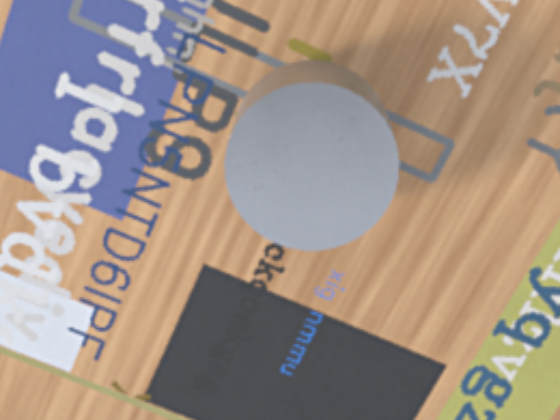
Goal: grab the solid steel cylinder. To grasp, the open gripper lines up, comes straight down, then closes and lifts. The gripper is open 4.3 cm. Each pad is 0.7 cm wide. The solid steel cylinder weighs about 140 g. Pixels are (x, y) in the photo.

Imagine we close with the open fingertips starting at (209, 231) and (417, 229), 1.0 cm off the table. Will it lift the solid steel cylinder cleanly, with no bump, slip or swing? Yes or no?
No
